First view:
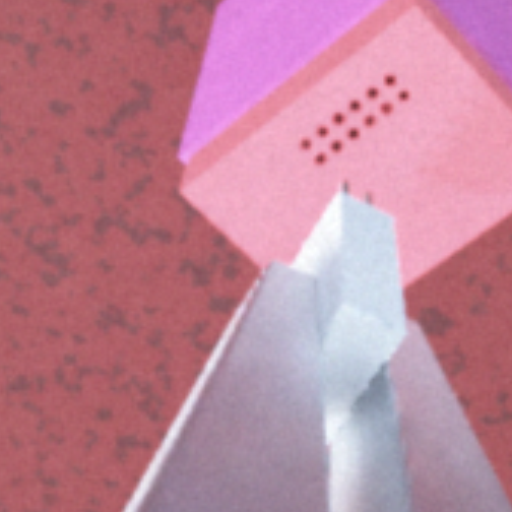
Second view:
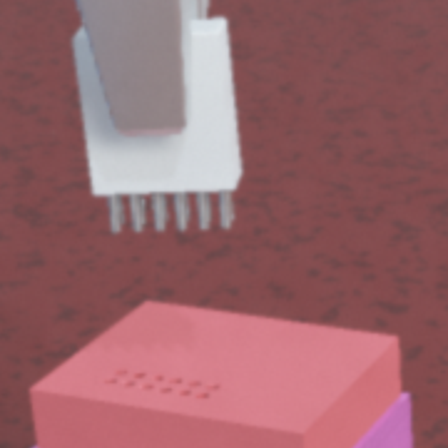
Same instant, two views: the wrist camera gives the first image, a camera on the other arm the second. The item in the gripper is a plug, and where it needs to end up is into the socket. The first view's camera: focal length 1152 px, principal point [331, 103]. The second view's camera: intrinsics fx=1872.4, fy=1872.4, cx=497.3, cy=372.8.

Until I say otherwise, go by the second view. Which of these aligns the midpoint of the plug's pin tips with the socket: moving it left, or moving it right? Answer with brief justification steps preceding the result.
Tip at [173, 224], socket at [161, 383]
Gap along the axis ≈ 29.1 mm
Pushed straight in, it lands at [188, 388]
Its miss has a component of 27.0 px right
Scale that way ≈ 6.09 px/mm
Offset = 27.0 / 6.09 = 4.4 mm
So: Left

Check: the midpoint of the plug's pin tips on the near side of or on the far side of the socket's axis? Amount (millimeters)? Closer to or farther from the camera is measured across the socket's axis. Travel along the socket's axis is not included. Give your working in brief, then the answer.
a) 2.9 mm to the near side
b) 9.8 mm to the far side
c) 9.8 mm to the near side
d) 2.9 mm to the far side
The second view: tip at [173, 224], socket at [161, 383]
The first view: tip at [325, 238], socket at [354, 120]
Let g be the gap along the axis, d the offset away from the second view's camera, and s the offset to the right in the second view
s ≈ 4.4 mm
In the second view it looks 25.0 mm out along the axis: 0.9 g + 0.43 d = 25.0
In the first view it looks -4.2 mm across the axis (right is positive): 0.95 d - 0.32 s = -4.2
Solving: g = 29.2 mm, d = -2.9 mm
So: a

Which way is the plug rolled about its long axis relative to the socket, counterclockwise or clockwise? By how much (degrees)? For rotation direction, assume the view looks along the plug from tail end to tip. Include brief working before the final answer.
Across its tip, its midline runs from [118, 226] to [228, 222]
Matched to the socket, that would run from [125, 220] to [222, 229]
So it's rolled about 20° counterclockwise
So: Counterclockwise, 20°

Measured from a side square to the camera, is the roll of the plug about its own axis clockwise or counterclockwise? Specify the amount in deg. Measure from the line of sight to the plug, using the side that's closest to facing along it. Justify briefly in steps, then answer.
Across its tip, its midline runs from [118, 226] to [228, 222]
Square to the camera, that would run from [117, 230] to [228, 219]
So it's rolled about 11° clockwise
So: Clockwise, 11°
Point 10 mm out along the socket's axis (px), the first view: [355, 150]
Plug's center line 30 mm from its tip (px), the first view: [326, 379]
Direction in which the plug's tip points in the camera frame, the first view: [-0.01, -0.43, 0.90]
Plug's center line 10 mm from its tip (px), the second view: [166, 165]
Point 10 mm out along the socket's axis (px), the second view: [155, 329]
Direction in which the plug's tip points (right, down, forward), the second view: [0.04, 0.90, 0.43]
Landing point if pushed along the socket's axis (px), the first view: [328, 138]
